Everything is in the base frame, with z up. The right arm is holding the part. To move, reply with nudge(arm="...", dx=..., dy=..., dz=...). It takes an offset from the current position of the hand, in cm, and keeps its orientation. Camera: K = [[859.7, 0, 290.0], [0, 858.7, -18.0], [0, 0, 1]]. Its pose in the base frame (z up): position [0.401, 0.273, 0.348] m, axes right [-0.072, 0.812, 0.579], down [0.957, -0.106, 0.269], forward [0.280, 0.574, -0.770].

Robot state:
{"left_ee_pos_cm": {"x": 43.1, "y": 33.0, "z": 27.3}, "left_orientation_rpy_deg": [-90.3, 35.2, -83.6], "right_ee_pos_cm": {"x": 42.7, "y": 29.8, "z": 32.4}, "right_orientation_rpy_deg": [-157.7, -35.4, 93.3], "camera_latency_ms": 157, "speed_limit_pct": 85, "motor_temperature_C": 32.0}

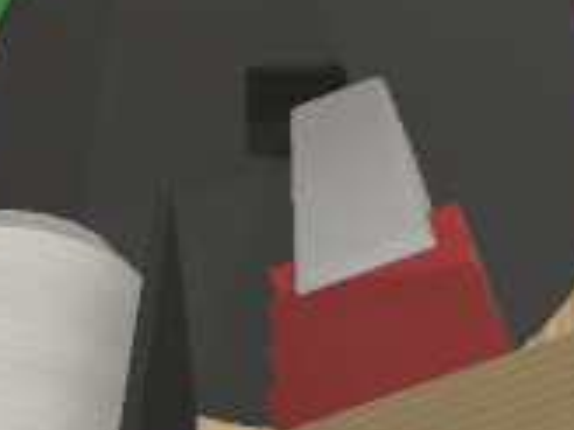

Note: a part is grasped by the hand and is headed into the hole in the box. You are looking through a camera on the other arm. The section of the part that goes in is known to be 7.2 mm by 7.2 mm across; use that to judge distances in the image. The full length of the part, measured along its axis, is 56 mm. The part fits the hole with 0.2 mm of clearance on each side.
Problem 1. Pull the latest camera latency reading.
157 ms
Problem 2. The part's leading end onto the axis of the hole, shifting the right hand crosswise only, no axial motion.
nudge(arm="right", dx=0.0, dy=-0.3, dz=-0.2)
